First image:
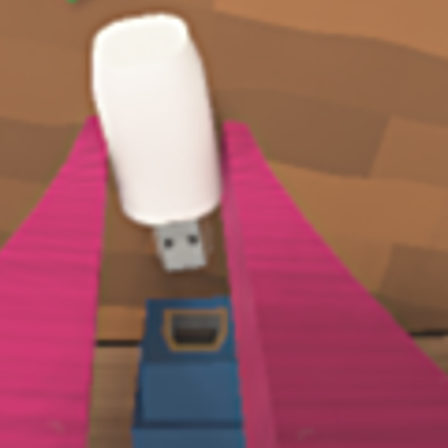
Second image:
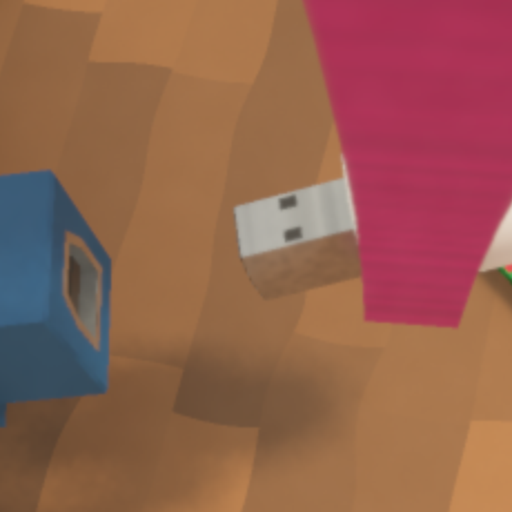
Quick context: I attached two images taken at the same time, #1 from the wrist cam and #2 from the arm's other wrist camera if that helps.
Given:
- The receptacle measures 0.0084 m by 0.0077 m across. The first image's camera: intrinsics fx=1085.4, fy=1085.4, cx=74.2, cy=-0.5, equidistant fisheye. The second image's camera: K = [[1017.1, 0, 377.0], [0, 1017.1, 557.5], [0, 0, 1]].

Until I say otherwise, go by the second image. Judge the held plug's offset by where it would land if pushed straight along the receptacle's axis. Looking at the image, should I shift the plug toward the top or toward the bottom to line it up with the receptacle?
Shift it toward the bottom of the image.
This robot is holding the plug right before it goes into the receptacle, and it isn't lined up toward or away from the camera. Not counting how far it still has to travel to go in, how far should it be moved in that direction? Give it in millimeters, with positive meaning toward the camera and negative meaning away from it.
-1.7 mm
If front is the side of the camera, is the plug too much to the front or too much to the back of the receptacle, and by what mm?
Too much to the front, 1.7 mm.
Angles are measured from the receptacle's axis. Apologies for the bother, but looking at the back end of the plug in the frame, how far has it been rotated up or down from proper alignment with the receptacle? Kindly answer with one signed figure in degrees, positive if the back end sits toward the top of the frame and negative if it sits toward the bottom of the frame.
+8°
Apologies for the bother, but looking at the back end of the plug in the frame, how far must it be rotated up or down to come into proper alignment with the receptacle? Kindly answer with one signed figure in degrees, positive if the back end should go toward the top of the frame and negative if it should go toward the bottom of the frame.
-8°
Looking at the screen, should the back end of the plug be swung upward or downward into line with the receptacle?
downward
